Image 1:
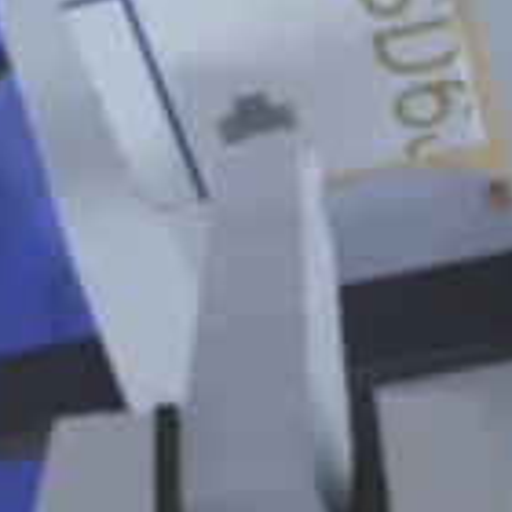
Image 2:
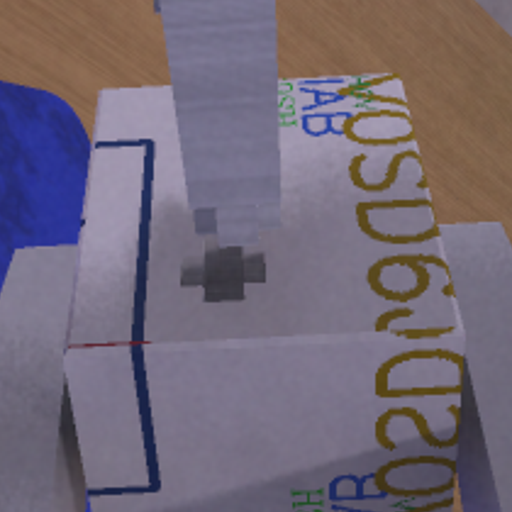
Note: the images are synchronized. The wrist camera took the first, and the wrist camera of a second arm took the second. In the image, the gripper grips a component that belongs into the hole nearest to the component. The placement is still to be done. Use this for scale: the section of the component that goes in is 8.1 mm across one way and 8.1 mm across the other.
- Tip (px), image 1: (275, 162)
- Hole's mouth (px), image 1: (256, 124)
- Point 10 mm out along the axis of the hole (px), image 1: (259, 192)
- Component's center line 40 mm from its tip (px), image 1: (271, 463)
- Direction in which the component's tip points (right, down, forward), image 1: [0.02, -0.49, 0.87]
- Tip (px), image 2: (238, 220)
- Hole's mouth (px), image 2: (223, 269)
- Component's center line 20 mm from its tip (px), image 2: (222, 36)
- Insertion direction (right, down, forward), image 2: [0.05, 0.86, 0.51]
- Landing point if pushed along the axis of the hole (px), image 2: (241, 267)
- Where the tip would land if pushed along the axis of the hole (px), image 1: (273, 120)

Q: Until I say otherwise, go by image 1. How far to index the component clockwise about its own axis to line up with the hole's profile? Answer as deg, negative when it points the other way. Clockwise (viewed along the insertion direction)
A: +0.6

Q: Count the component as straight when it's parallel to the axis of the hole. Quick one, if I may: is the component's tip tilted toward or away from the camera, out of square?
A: Away

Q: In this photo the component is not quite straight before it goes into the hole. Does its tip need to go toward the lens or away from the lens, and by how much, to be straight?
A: Toward the lens, 6.3°

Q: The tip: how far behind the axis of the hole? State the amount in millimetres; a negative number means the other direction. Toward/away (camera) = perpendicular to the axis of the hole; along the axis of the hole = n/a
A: -0.5

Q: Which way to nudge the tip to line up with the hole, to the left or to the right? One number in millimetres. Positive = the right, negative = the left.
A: -1.7

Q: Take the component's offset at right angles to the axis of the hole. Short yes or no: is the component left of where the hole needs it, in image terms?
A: No

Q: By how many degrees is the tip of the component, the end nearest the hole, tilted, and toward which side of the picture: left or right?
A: 2.4° to the right

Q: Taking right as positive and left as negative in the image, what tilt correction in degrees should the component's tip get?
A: -2.4°

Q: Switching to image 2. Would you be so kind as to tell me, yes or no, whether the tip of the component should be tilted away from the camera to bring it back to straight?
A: Yes

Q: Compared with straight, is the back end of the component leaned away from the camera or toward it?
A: Away from the camera

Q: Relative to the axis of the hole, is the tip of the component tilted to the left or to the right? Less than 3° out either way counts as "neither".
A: neither
